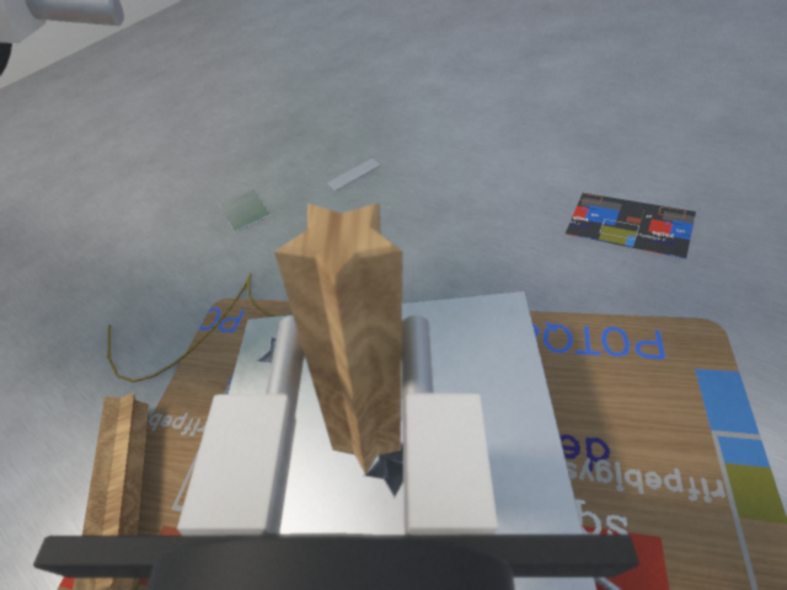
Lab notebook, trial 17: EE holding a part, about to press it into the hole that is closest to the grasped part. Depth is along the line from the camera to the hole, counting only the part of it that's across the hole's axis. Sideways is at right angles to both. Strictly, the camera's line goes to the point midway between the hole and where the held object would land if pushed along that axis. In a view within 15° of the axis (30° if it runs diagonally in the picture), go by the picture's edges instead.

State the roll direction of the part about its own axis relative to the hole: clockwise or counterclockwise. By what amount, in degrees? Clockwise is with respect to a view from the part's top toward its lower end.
0°

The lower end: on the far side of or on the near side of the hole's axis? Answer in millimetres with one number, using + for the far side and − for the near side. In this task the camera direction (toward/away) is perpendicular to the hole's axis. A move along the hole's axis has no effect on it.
-0.9

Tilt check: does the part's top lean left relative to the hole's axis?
No

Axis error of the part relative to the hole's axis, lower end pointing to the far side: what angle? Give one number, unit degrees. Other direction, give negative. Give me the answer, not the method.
4

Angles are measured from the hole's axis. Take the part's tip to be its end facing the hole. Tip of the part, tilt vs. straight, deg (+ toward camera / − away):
-4°

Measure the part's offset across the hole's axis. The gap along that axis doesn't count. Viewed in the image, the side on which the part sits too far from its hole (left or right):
Left

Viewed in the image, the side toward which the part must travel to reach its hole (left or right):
Right
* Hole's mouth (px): [394, 463]
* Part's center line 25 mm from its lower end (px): [363, 414]
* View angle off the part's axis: 23°
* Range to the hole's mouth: 23.7 cm
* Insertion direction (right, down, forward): [0.16, 0.64, 0.75]
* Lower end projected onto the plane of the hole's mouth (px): [383, 471]
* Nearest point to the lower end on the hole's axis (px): [379, 431]
